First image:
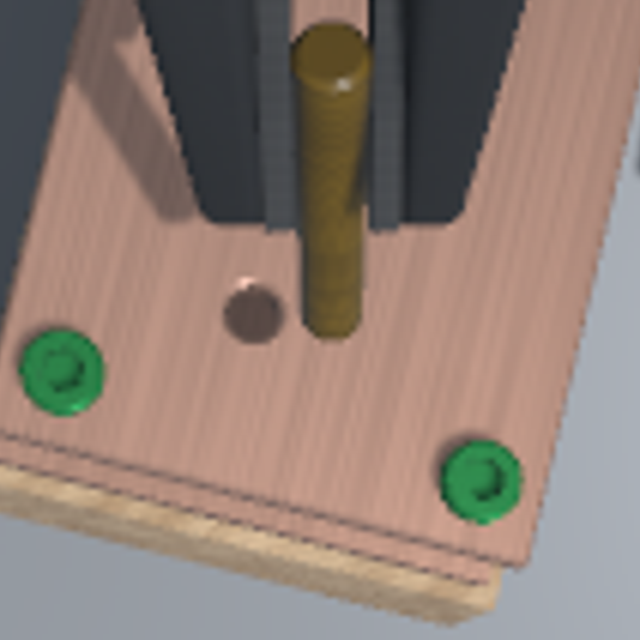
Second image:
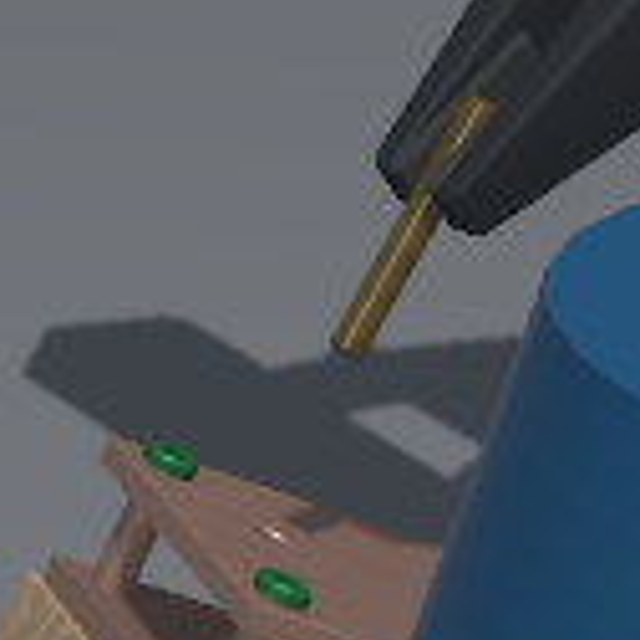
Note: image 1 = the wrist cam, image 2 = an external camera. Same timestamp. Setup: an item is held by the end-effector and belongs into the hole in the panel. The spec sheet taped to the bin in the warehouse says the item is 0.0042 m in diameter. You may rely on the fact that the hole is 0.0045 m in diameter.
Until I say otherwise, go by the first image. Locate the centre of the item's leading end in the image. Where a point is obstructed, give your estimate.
(331, 315)
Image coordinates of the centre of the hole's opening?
(253, 311)
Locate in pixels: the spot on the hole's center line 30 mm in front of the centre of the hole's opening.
(294, 210)
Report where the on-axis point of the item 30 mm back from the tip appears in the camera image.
(331, 80)
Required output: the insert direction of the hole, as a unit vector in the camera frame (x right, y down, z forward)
[-0.13, 0.04, 0.99]
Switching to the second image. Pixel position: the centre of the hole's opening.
(273, 537)
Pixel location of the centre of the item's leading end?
(344, 353)
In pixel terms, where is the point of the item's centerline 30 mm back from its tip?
(473, 123)
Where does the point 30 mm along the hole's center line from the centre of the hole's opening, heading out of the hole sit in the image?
(384, 308)
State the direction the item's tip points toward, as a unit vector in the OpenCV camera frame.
[-0.50, 0.87, -0.02]
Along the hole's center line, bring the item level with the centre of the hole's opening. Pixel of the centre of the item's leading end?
(253, 542)
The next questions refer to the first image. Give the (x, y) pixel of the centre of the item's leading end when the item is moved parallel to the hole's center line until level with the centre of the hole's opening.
(292, 382)
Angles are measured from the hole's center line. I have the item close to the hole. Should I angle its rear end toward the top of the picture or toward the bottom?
Bottom
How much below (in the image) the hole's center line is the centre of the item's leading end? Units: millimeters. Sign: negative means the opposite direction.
+5.6
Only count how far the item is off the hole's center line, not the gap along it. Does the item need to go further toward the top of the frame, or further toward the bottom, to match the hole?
Further toward the top
